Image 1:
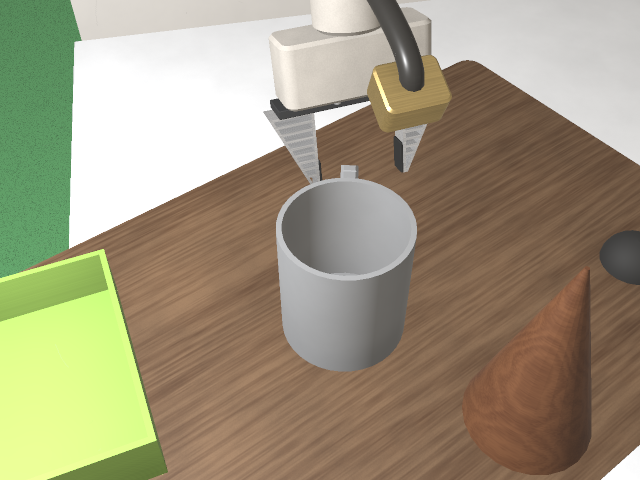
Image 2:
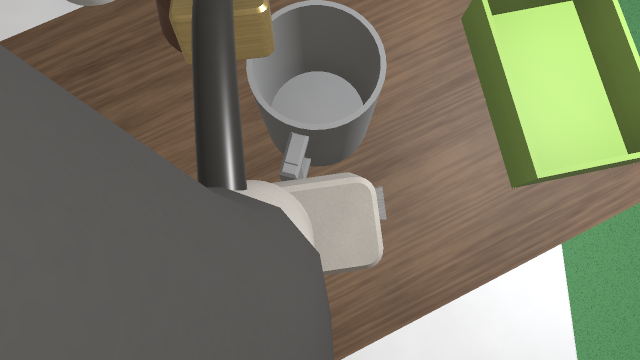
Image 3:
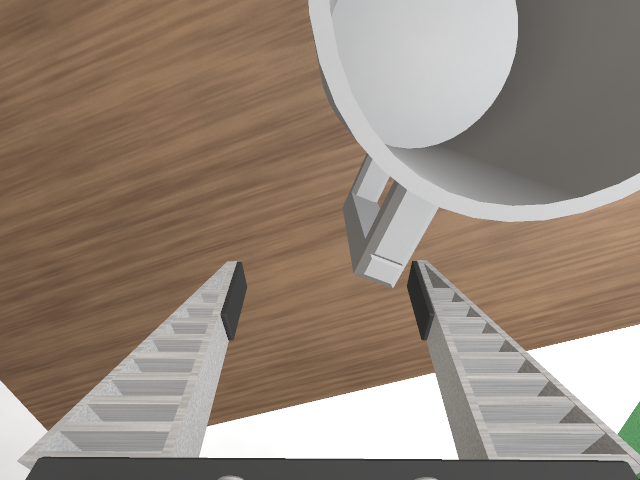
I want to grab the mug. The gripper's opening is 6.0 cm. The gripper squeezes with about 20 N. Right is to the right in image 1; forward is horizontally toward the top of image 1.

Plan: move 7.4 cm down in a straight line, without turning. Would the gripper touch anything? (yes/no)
yes
